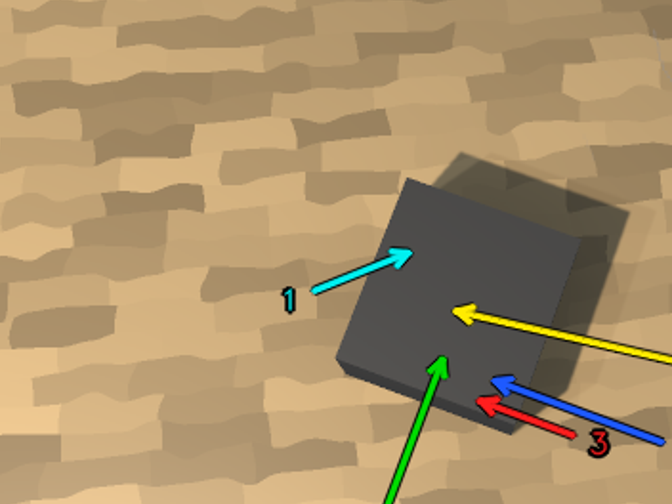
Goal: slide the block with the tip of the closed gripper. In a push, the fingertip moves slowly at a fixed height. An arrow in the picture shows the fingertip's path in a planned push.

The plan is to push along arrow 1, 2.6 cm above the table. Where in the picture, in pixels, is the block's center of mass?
(460, 308)

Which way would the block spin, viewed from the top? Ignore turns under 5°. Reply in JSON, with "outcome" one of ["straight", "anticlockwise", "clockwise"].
{"outcome": "clockwise"}
